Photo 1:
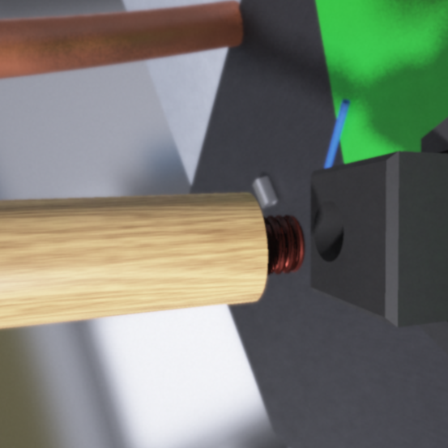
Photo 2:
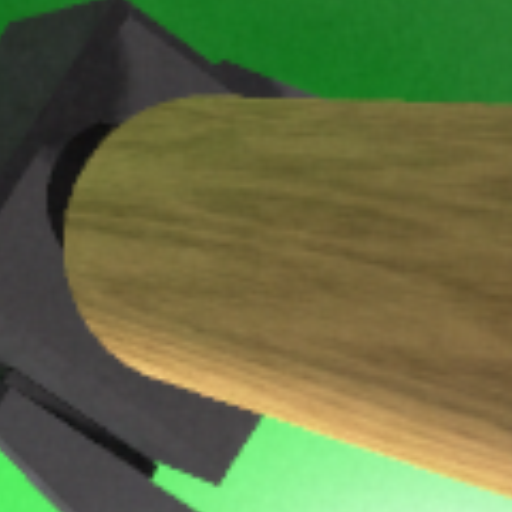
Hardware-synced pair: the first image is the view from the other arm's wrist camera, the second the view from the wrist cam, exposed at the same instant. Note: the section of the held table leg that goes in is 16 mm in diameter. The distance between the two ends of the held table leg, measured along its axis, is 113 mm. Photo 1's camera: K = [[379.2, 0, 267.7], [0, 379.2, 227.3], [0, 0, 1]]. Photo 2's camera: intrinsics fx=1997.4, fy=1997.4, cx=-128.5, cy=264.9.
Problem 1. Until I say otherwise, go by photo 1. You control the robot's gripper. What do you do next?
Shift the held table leg 3.2 mm toward the top of the picture and 1.4 mm away from the viewer. Then push it straight in.
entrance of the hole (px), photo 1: (327, 231)
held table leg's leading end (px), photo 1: (293, 243)
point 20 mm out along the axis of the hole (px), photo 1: (261, 232)
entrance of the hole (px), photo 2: (123, 198)
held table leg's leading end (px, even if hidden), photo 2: (156, 233)
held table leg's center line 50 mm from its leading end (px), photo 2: (376, 272)
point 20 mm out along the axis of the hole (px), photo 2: (191, 201)
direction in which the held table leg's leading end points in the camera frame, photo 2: [-0.21, -0.08, 0.98]
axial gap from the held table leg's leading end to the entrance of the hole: 11.4 mm
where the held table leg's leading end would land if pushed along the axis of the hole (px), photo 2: (119, 229)
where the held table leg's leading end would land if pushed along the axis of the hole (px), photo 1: (330, 242)
